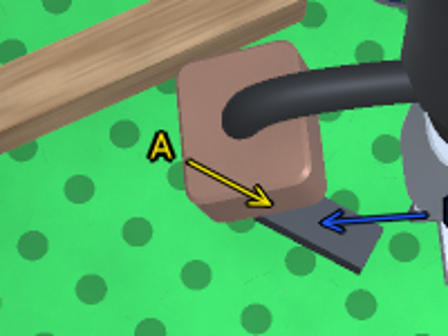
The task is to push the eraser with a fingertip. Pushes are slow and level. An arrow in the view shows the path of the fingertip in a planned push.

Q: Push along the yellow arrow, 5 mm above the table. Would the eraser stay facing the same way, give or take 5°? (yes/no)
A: yes
